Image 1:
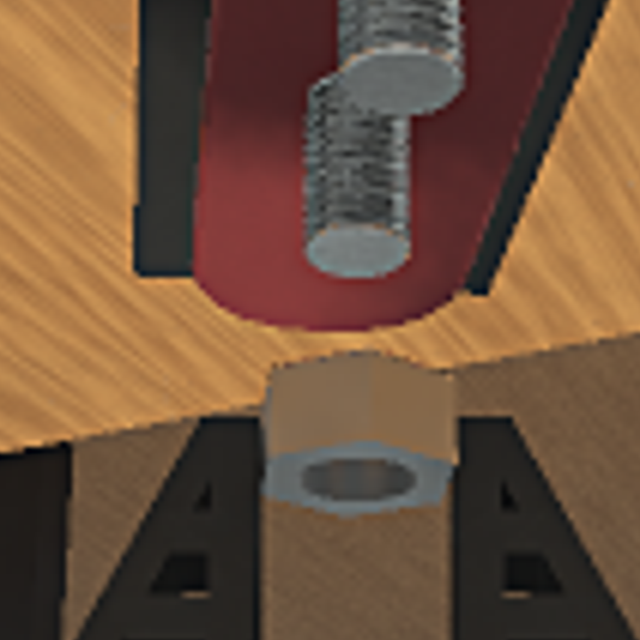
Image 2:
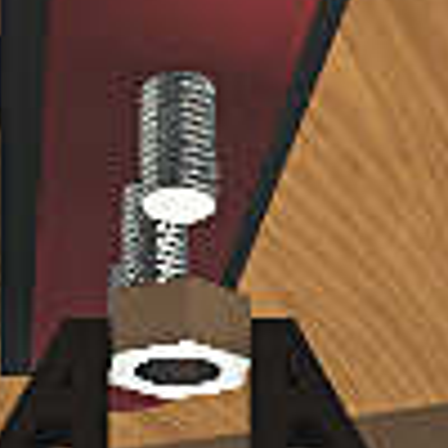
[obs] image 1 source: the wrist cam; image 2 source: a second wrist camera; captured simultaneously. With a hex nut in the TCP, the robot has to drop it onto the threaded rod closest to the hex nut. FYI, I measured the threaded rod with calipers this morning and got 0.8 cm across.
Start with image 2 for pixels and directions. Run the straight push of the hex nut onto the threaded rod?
Yes. It's lined up and straight, so slide it straight on.
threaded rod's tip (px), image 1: (357, 254)
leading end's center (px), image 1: (357, 390)
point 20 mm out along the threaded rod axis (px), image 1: (357, 511)
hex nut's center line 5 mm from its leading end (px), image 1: (357, 456)
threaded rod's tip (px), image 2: (178, 205)
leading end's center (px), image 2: (178, 305)
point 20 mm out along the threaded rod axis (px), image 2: (178, 394)
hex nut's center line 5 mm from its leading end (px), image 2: (178, 354)
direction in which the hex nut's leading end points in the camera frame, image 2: [0.00, -0.93, 0.37]
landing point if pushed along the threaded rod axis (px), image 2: (178, 205)
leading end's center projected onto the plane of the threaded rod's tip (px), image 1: (357, 254)
